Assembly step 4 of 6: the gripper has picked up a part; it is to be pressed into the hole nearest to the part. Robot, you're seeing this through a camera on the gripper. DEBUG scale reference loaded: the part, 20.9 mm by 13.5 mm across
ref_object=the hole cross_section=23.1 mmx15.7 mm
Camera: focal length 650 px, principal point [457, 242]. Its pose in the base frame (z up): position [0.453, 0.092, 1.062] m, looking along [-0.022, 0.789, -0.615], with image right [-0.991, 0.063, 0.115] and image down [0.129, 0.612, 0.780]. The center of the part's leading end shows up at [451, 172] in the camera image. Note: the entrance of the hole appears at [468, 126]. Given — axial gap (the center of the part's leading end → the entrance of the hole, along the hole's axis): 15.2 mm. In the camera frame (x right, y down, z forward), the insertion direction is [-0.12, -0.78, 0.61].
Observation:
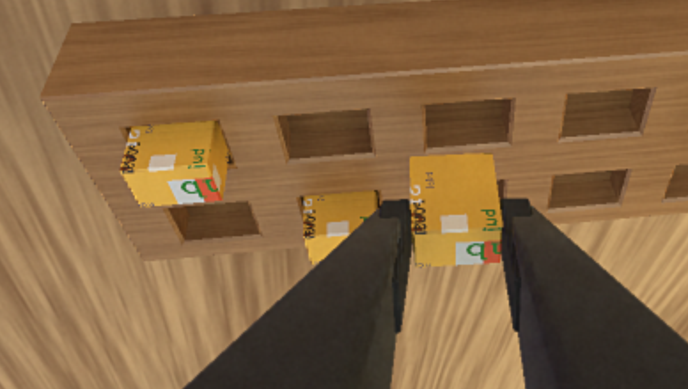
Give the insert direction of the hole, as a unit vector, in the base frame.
[0.00, 0.00, -1.00]
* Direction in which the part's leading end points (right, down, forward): [-0.07, -0.77, 0.63]

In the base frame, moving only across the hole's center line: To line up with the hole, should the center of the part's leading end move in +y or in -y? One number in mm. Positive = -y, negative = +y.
+1.2

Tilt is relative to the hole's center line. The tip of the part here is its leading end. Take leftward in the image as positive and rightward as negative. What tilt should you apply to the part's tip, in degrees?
3°

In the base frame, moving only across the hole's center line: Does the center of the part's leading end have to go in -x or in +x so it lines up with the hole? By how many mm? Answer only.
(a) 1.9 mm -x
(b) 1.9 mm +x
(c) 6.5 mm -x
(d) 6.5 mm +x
c
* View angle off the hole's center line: 42°

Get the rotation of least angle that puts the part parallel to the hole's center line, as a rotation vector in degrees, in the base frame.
[-1, -3, 0]
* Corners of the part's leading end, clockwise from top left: [411, 156], [489, 152], [488, 186], [414, 190]
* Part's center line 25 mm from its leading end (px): [457, 246]
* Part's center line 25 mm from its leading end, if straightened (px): [462, 247]

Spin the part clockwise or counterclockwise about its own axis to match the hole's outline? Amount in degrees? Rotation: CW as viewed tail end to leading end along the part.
0°
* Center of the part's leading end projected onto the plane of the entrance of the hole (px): [445, 132]
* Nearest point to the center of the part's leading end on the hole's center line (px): [475, 165]
